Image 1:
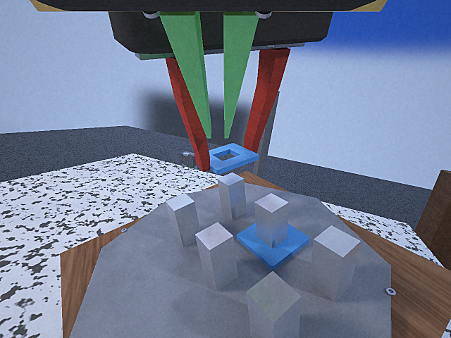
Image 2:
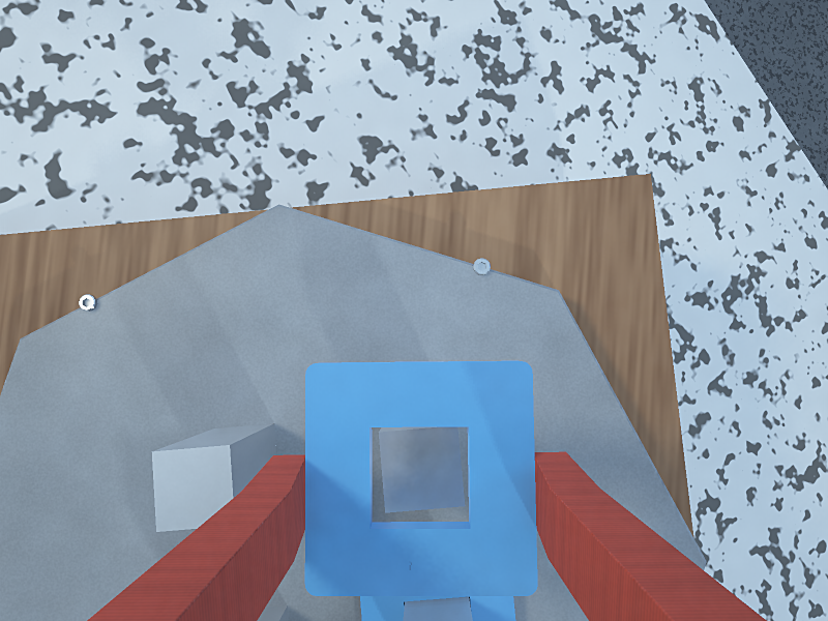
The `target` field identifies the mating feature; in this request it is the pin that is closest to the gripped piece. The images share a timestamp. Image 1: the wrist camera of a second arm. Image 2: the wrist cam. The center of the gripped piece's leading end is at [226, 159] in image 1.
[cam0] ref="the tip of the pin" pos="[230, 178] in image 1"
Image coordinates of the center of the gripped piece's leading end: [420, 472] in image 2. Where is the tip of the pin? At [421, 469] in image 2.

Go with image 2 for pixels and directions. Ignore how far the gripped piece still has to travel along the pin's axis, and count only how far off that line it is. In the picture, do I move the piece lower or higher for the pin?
Move it lower in the picture.
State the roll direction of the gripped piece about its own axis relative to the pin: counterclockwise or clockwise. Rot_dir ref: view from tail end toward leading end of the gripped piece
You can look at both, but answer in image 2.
clockwise
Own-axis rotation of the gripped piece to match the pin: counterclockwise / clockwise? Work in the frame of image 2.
counterclockwise
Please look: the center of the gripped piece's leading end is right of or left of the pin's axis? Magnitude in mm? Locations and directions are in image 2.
left, 0.1 mm
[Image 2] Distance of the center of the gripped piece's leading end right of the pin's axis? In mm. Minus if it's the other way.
-0.1
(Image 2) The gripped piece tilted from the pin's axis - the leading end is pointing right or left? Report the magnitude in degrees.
0°
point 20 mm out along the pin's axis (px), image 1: [228, 160]
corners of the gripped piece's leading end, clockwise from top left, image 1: [195, 158], [233, 146], [260, 159], [217, 175]
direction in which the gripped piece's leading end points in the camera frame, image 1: [0.11, 0.89, 0.44]
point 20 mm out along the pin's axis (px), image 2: [420, 489]
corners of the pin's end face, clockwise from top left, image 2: [378, 432], [457, 425], [465, 506], [385, 512]
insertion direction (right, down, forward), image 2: [0.03, 0.07, 1.00]
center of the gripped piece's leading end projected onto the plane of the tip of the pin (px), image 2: [421, 454]
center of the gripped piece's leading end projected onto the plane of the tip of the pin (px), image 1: [228, 177]
